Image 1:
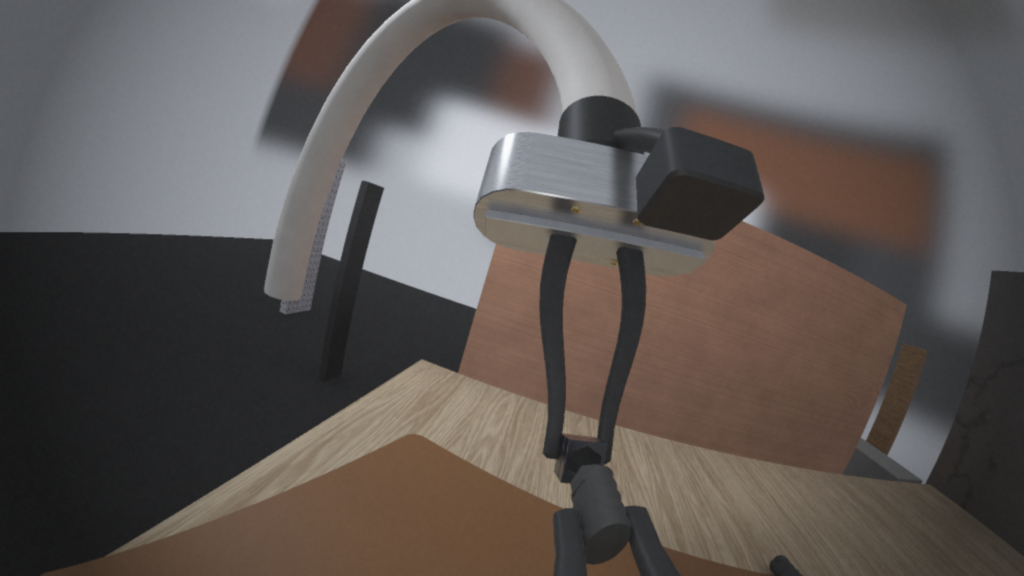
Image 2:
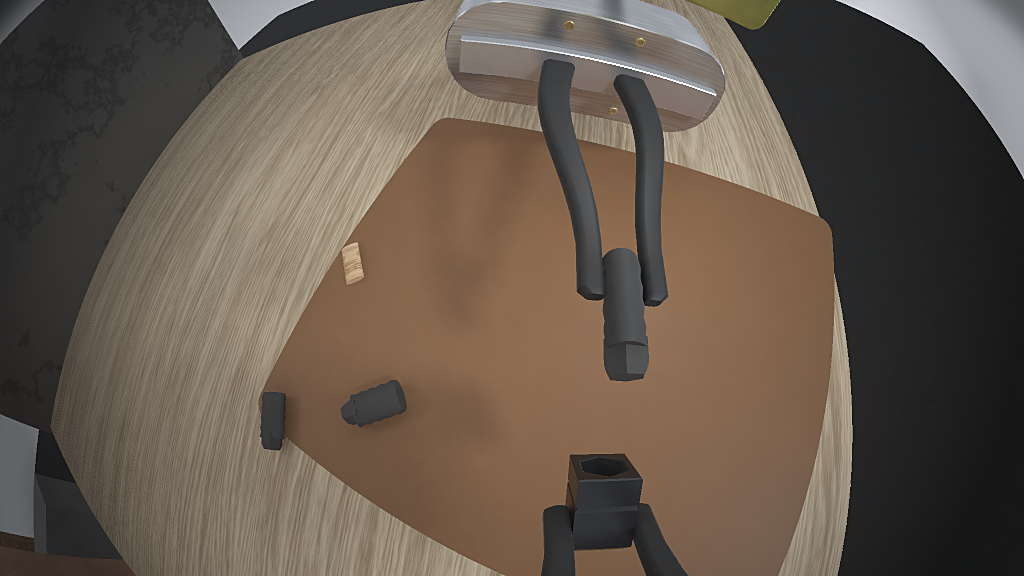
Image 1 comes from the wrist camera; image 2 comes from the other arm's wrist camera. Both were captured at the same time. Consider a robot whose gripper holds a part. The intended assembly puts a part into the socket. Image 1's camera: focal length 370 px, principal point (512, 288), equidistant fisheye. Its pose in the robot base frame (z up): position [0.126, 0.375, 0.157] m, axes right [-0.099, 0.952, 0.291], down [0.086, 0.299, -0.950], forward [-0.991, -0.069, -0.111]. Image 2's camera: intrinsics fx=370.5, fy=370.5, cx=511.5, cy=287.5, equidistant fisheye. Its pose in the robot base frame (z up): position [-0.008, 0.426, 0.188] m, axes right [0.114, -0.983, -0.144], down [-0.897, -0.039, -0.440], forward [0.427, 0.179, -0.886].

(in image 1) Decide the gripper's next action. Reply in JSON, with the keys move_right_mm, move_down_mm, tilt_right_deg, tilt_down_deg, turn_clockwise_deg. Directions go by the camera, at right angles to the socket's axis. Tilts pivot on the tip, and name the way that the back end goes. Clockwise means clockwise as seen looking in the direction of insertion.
{"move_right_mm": 4.1, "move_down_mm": 0.8, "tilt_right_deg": 4, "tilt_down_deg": -21, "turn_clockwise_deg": -16}
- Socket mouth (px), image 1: (584, 463)
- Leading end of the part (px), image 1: (589, 475)
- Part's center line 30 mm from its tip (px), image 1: (603, 532)
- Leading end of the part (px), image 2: (626, 377)
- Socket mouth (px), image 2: (604, 465)
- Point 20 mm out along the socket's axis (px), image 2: (610, 397)
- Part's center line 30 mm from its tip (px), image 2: (621, 278)
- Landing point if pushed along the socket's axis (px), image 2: (618, 465)
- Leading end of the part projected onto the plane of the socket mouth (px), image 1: (575, 462)
